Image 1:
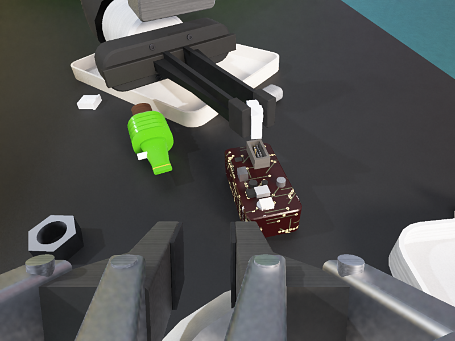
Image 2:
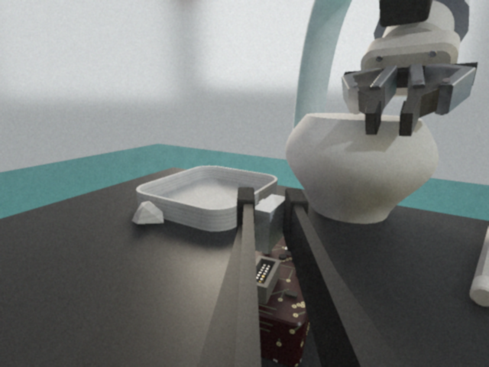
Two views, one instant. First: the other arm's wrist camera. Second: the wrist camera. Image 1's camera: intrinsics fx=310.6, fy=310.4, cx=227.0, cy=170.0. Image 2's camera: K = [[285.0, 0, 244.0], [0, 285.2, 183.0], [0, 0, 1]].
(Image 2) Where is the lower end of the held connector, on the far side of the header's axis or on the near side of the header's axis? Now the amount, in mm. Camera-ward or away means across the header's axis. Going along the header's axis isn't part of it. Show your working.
Image 2: bottom at [268, 242], header at [262, 270]
Image 1: bottom at [254, 131], header at [257, 149]
Let g be the gap along the axis, d the offset away from image 2's camera, and s the offset to the right in image 2
s ≈ 2.1 mm
In image 2 it looks 10.7 mm out along the axis: 0.83 g + 0.56 d - 0.01 s = 10.7
In image 1 it looks 11.3 mm out along the axis: 0.78 g - 0.52 d - 0.34 s = 11.3
Solving: g = 14.2 mm, d = -1.9 mm
Answer: 1.9 mm to the near side
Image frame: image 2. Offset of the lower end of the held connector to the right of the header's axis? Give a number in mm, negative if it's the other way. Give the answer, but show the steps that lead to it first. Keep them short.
Bottom at [268, 242], header at [262, 270]
Gap along the axis ≈ 14.2 mm
Pushed straight in, it lands at [267, 272]
Its miss has a component of 5.0 px right
Scale that way ≈ 2.37 px/mm
Offset = 5.0 / 2.37 = 2.1 mm
Answer: 2.1
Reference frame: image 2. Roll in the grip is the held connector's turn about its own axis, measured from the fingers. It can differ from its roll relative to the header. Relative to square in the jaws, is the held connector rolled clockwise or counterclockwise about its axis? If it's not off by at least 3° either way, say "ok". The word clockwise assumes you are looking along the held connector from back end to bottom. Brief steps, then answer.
Across its bottom, its midline runs from [261, 240] to [276, 244]
Square in the fingers, that would run from [260, 242] to [276, 243]
So it's rolled about 27° clockwise
Answer: clockwise
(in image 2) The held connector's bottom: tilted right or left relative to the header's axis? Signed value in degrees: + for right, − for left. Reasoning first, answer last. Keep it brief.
Bottom at [268, 242]
10 mm back along its center line: [270, 220]
If it were straight, that would be at [270, 220]
The difference has a component of 0.0 px right
At about 2.54 px/mm, that's 0.0 / 2.54 = 0.0 mm
Its back end leans asin(0.0 / 10) = 0° that way
Answer: 0
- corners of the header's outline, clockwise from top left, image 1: [249, 142], [259, 140], [266, 156], [256, 158]
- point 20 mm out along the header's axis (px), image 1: [258, 124]
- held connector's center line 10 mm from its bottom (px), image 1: [254, 118]
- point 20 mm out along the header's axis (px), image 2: [264, 227]
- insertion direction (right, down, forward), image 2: [-0.02, 0.96, 0.29]
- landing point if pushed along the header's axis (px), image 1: [253, 148]
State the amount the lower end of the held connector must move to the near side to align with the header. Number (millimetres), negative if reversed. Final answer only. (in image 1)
0.4
